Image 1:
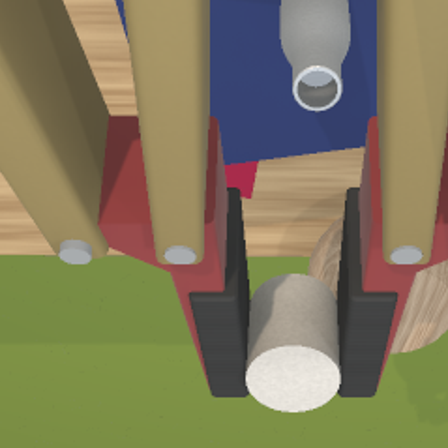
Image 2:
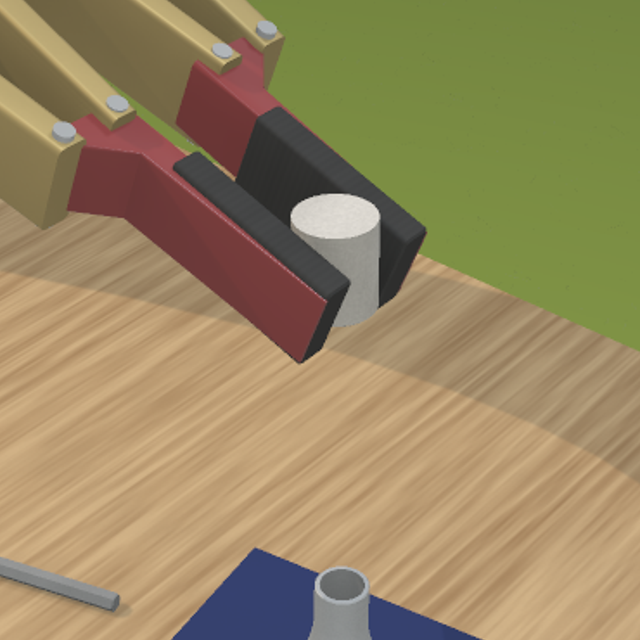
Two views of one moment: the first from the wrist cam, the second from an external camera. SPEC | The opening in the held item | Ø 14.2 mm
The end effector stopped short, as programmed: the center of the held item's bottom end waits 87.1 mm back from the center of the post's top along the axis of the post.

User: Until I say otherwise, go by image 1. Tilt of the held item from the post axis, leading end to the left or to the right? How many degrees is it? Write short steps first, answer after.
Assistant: Leading end at (293, 306)
20 mm back along its center line: (293, 374)
If it were straight, that would be at (293, 377)
The difference has a component of 0.3 px to the left
At about 5.19 px/mm, that's 0.3 / 5.19 = 0.1 mm
Its rear end leans asin(0.1 / 20) = 0° that way
Answer: 0°
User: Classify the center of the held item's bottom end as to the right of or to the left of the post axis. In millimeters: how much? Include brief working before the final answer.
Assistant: Leading end at (293, 306), post at (317, 89)
Gap along the axis ≈ 87.1 mm
Pushed straight on, it lands at (293, 91)
Its miss has a component of 23.9 px to the left
Scale that way ≈ 3.63 px/mm
Offset = 23.9 / 3.63 = 6.6 mm
Answer: 6.6 mm left
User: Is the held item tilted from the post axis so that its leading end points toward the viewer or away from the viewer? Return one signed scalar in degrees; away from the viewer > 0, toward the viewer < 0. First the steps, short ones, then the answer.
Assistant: If it were straight, the held item would be seen about 43° from end-on
It's seen about 41° from end-on
Its rear end leans 43 - 41 = 2° toward the viewer, so its leading end points away from the viewer
Answer: 2
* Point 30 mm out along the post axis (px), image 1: (319, 150)
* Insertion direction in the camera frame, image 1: [0.00, -0.73, 0.69]
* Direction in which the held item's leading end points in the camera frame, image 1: [0.00, -0.70, 0.71]
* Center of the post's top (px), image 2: (342, 584)
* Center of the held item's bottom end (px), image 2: (335, 304)
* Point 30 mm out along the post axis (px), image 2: (345, 492)
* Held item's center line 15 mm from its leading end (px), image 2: (335, 243)
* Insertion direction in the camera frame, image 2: [-0.04, 0.78, 0.63]
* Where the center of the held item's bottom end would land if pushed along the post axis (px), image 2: (327, 599)
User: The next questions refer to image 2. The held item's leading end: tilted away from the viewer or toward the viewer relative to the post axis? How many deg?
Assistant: 1° toward
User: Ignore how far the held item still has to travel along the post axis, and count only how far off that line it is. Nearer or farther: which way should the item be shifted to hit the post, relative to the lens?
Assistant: Farther
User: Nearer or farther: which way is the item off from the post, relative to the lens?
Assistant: Nearer
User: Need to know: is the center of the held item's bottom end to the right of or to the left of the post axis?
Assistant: Left
